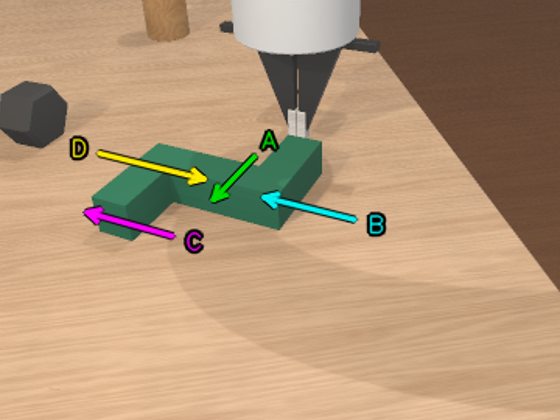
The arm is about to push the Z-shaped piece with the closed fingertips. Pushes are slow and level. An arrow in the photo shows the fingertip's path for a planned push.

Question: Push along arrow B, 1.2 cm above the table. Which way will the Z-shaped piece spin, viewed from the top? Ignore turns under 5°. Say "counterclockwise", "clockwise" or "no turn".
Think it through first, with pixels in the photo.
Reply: The push goes from (354, 219) to (264, 197).
In the photo, it goes mostly left.
The center of mass is at (215, 184).
The push's line passes through the center of mass.
Pushing left, through the center of mass, slides it with almost no turn.
Answer: no turn
